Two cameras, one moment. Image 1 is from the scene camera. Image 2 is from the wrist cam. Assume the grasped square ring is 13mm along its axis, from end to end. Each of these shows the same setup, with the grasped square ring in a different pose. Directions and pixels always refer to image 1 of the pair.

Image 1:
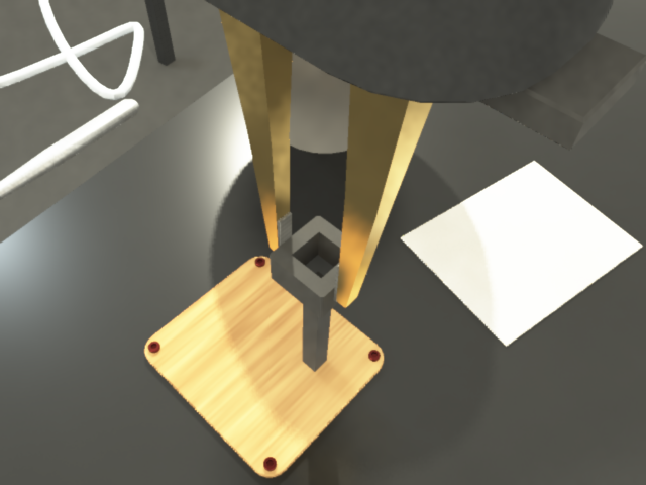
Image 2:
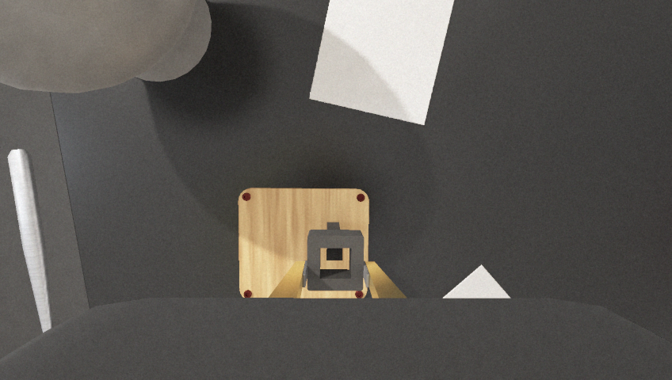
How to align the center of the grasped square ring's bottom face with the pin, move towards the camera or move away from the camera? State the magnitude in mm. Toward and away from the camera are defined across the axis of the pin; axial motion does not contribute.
0.0 mm
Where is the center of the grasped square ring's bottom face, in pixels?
(318, 276)
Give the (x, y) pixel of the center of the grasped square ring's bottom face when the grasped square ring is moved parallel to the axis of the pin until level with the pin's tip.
(318, 283)

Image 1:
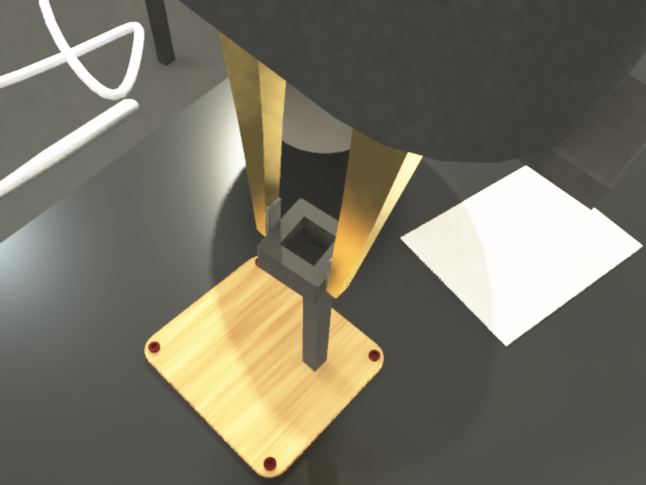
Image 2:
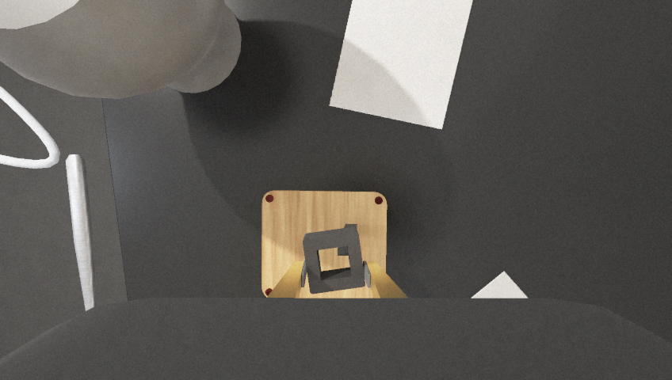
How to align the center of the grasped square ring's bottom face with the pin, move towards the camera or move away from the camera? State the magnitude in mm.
towards, 2.2 mm
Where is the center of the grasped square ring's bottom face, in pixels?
(306, 260)
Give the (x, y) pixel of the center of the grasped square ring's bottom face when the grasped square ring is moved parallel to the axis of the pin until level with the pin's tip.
(306, 278)
